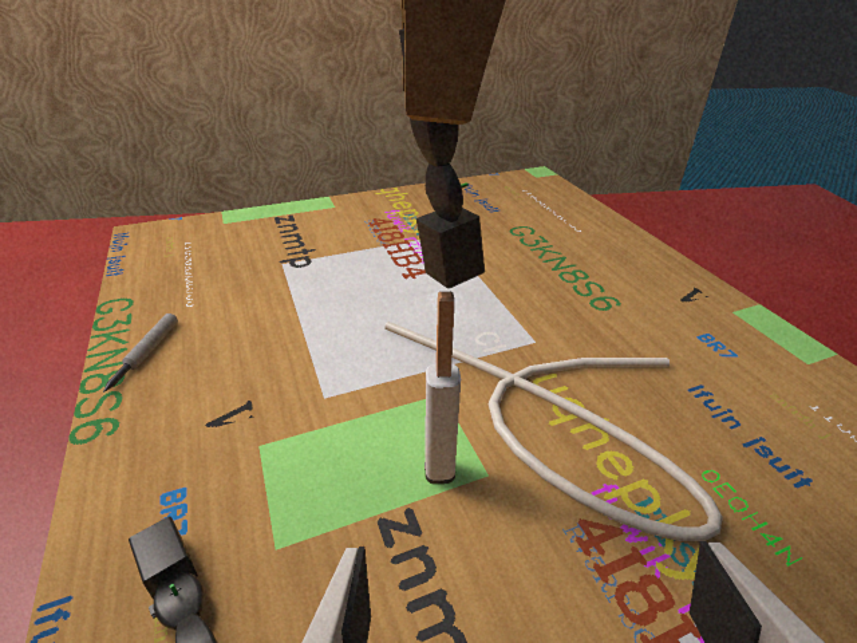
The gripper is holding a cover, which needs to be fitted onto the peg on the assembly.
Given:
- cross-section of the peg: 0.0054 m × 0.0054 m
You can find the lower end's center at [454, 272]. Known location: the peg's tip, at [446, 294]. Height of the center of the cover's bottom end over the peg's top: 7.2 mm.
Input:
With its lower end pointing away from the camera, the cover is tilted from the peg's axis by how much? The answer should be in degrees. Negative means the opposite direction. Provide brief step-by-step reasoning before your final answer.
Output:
Lower end at [454, 272]
30 mm back along its center line: [443, 187]
If it were straight, that would be at [458, 187]
The difference has a component of 1.2 px further from the camera
At about 1.32 px/mm, that's 1.2 / 1.32 = 0.9 mm
Its rear end leans asin(0.9 / 30) = 2° that way, so its lower end points nearer to the camera
Answer: -2

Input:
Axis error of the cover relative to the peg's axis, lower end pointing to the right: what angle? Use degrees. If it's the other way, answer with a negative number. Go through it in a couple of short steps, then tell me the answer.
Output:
Lower end at [454, 272]
30 mm back along its center line: [443, 187]
If it were straight, that would be at [458, 187]
The difference has a component of 15.6 px to the left
At about 3.33 px/mm, that's 15.6 / 3.33 = 4.7 mm
Its rear end leans asin(4.7 / 30) = 9° that way, so its lower end points to the right
Answer: 9

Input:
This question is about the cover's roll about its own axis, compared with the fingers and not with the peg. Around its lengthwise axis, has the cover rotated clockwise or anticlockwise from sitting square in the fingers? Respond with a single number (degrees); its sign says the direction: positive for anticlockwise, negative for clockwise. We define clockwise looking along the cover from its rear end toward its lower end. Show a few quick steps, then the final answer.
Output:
Across its lower end, its midline runs from [435, 281] to [473, 264]
Square in the fingers, that would run from [432, 276] to [477, 269]
So it's rolled about 28° anticlockwise
Answer: 28

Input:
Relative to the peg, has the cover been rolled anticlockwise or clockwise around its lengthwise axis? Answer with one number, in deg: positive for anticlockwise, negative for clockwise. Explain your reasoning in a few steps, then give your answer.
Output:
Across its lower end, its midline runs from [435, 281] to [473, 264]
Matched to the peg, that would run from [432, 276] to [477, 269]
So it's rolled about 27° anticlockwise
Answer: 27

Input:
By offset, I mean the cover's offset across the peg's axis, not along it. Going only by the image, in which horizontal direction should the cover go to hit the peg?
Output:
Leftward

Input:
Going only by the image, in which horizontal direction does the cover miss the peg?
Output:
Rightward

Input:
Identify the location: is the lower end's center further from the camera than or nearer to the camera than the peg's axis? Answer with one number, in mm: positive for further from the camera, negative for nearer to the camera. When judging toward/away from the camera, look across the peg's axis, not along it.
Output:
2.3

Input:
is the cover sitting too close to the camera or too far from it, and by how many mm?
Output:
too far from the camera, 2.3 mm
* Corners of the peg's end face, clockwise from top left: [439, 290], [451, 290], [453, 297], [440, 298]
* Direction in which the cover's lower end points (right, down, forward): [0.14, 0.83, 0.55]
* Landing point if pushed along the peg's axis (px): [454, 290]
